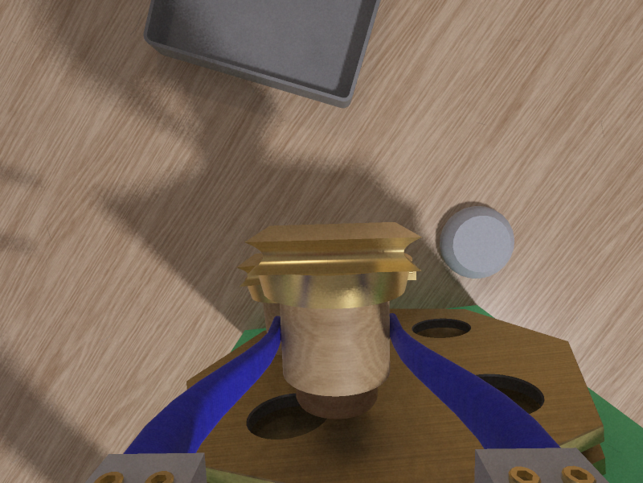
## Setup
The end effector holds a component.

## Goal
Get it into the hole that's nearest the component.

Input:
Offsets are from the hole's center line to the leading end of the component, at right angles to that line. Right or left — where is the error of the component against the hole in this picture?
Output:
Right
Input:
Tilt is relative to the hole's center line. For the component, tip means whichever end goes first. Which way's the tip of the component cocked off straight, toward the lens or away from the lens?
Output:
Away
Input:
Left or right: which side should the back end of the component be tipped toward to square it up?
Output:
Left
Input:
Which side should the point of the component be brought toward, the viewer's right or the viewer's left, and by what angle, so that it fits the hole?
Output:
The viewer's right, 5°
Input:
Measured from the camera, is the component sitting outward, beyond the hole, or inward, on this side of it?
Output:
Inward
